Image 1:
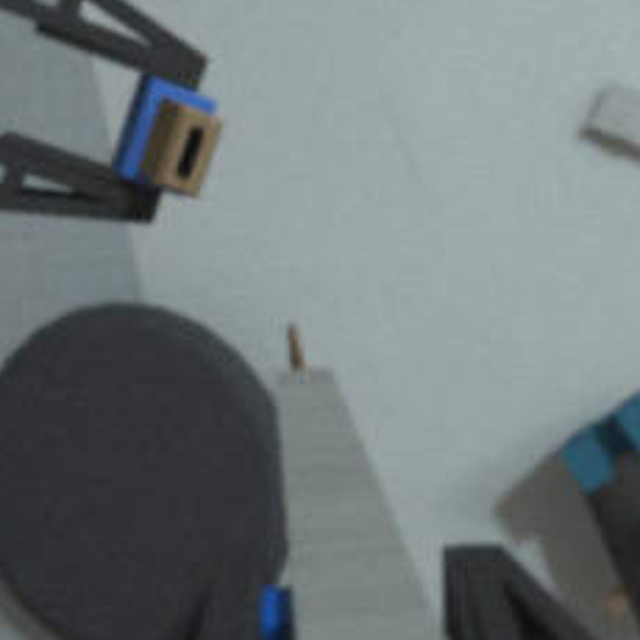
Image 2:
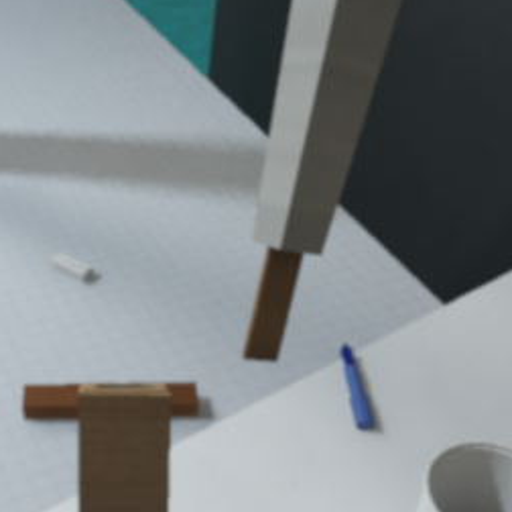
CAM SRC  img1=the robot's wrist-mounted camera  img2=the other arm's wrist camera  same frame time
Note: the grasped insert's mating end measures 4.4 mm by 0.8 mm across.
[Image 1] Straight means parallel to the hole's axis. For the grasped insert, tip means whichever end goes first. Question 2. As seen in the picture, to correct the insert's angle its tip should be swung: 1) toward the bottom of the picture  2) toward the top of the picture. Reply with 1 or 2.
1
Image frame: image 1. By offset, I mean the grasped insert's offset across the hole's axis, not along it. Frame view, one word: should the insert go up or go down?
up
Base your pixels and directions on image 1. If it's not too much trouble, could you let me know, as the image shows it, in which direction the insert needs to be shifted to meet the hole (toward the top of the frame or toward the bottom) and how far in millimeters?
Toward the top of the frame, 20 mm
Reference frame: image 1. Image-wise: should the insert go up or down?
Up
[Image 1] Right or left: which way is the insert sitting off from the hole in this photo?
right
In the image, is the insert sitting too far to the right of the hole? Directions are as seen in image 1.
Yes
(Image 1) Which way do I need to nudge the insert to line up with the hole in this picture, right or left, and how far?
Left, 10 mm
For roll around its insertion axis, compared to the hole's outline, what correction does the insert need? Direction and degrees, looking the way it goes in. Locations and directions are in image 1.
Clockwise 25°
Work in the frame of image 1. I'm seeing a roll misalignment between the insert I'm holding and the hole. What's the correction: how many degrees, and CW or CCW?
25° CW
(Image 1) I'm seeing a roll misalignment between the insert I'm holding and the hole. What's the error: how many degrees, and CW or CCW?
25° CCW
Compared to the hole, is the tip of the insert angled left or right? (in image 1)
Right.
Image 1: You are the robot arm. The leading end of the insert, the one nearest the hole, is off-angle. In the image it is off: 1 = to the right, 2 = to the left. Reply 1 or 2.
1
